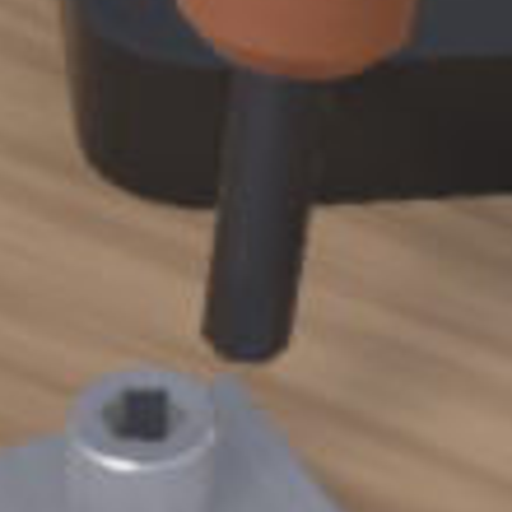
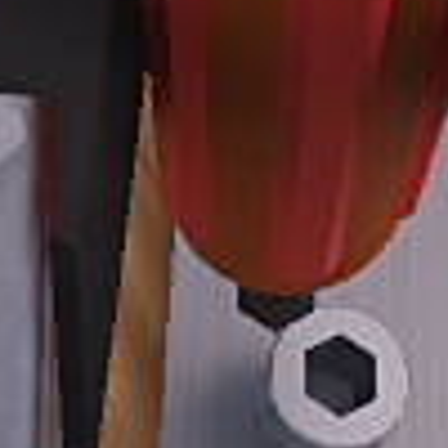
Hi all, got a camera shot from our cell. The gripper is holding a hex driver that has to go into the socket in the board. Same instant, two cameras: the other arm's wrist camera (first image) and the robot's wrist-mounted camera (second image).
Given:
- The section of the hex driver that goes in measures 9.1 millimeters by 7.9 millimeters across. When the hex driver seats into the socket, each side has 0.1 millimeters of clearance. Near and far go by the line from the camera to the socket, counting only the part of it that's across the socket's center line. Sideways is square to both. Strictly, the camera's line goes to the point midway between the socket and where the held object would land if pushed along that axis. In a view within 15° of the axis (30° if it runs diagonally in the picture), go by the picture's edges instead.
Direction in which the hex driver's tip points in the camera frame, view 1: [-0.13, 0.79, 0.61]
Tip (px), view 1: [244, 345]
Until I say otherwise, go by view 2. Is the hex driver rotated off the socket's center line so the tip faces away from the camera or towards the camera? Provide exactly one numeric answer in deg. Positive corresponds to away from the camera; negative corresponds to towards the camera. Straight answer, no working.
8.7
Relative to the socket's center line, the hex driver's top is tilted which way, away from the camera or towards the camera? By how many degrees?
Towards, 8.7 degrees
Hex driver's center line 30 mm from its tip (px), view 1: [285, 68]
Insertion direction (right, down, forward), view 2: [-0.21, 0.59, 0.78]
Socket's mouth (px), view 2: [340, 375]
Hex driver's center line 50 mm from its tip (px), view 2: [292, 108]
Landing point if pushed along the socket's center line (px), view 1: [241, 416]
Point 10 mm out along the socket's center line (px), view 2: [361, 343]
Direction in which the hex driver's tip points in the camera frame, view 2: [-0.05, 0.54, 0.84]
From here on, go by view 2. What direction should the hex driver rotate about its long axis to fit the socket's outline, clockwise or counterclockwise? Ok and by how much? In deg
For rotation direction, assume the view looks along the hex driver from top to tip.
0.0 degrees
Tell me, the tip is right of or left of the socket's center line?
Left
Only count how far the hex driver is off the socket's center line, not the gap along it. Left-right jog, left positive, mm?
-10.4 mm
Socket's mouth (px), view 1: [142, 414]
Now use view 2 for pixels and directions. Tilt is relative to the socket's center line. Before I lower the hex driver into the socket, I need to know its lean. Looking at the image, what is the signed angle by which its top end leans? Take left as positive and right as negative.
5.6°
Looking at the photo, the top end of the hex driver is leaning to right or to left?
left
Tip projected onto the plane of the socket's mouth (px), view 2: [259, 323]
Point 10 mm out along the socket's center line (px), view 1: [141, 340]
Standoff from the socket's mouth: 0.0097 m
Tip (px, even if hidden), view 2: [276, 291]
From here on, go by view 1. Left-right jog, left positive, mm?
10.4 mm
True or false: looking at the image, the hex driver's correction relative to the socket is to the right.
False
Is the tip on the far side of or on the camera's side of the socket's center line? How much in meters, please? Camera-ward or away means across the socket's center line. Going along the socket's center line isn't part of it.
Camera's side, 0.0002 m
